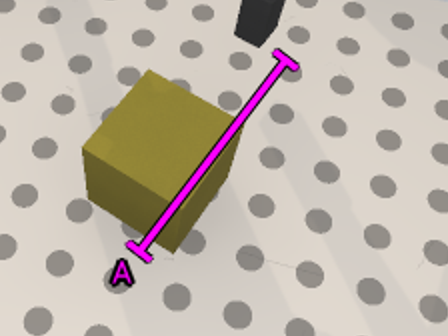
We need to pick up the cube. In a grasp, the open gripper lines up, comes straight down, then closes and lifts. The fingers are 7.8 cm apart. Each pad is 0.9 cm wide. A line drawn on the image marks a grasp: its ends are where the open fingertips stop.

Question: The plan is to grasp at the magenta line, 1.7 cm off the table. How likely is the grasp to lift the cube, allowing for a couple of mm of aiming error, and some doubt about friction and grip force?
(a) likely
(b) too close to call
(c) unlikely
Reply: a
